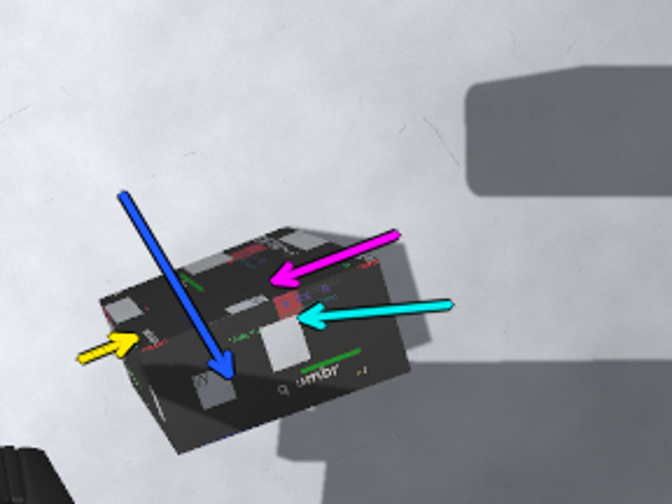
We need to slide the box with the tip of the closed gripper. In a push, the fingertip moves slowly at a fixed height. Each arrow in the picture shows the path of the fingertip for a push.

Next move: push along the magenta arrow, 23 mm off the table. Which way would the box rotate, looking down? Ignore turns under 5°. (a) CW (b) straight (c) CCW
c
